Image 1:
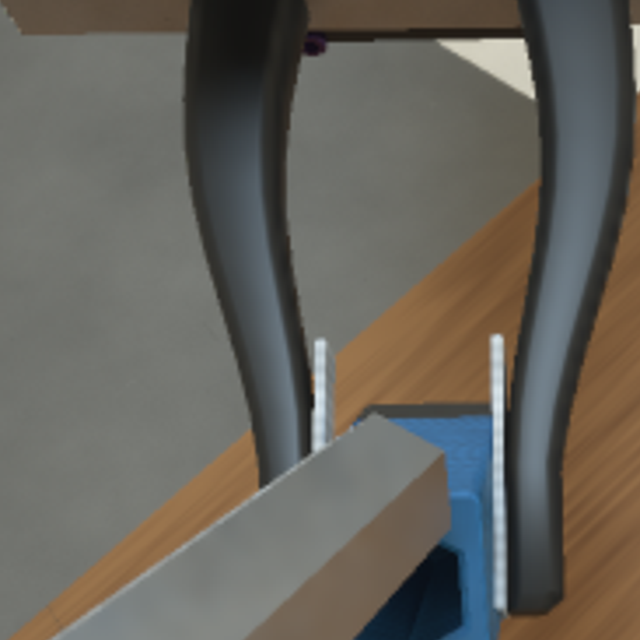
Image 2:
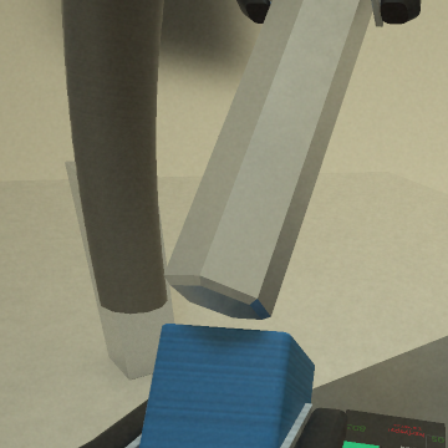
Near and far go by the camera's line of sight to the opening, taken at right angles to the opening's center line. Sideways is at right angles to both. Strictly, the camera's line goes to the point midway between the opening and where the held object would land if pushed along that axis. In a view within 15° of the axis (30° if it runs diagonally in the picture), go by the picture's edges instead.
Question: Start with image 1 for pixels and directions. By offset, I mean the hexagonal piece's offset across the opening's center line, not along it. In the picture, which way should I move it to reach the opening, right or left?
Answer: right
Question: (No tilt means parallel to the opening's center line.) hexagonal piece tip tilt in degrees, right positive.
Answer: 8
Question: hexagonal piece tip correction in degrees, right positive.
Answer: -8
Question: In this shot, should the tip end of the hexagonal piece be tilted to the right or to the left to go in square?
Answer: It should be tilted to the left.
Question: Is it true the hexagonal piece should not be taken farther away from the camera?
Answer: No
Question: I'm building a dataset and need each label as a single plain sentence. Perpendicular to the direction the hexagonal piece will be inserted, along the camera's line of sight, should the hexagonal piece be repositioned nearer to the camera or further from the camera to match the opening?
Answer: It should be repositioned further from the camera.
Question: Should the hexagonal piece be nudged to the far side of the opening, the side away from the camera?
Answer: Yes
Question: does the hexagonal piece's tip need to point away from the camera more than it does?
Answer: yes
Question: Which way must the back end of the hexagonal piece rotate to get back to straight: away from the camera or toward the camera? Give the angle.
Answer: Toward the camera, 5°
